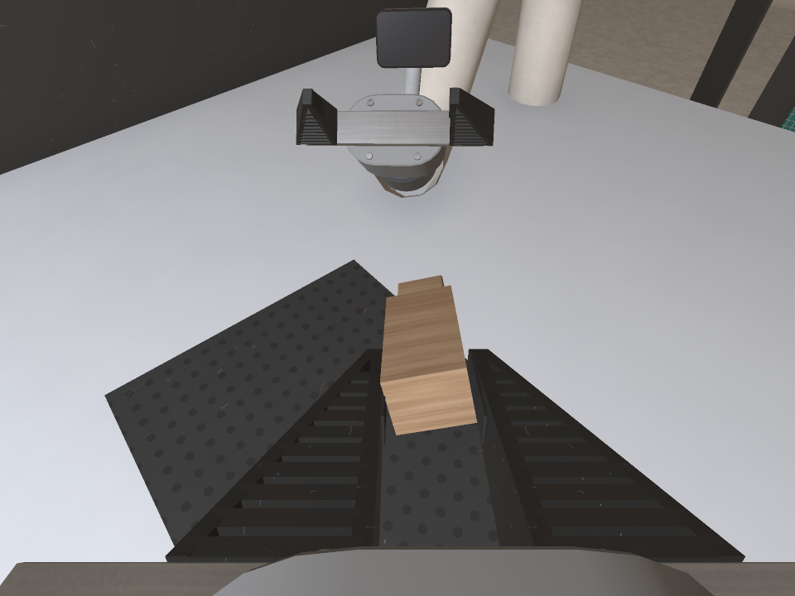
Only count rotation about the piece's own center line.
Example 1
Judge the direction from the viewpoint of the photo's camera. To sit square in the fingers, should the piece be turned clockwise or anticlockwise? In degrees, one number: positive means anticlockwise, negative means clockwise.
-13

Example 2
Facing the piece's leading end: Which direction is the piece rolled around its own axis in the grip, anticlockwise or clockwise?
clockwise
